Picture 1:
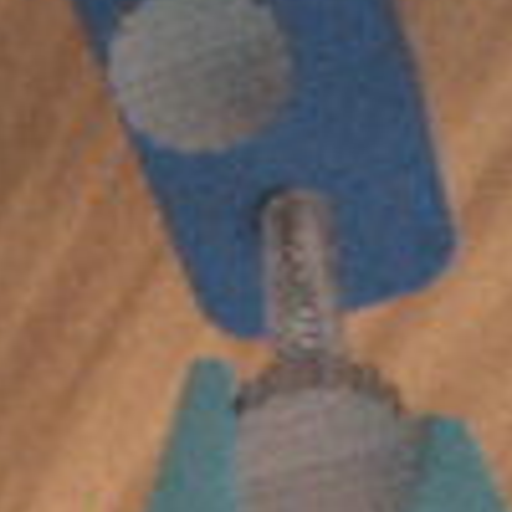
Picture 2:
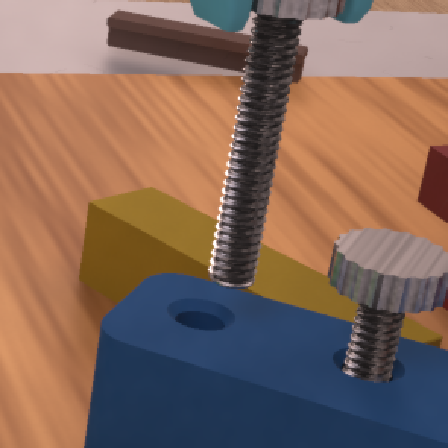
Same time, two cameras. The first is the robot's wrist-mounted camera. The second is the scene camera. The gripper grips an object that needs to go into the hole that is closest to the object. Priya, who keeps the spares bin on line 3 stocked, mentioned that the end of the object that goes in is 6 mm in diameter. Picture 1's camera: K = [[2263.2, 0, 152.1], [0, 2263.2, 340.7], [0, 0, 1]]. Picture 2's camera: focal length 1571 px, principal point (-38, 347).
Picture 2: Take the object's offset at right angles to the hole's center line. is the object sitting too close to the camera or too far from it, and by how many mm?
too close to the camera, 2.7 mm
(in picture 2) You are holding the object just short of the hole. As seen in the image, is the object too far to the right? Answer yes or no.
Yes
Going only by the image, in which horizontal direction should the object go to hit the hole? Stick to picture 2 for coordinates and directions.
Leftward
